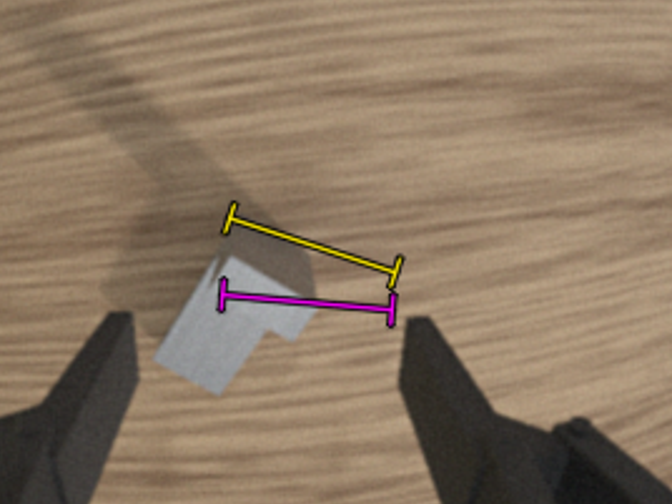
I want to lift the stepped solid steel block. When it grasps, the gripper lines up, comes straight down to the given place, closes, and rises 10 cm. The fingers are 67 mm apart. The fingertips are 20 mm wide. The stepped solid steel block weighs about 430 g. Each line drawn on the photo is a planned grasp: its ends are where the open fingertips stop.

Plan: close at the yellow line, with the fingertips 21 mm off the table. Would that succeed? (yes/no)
no
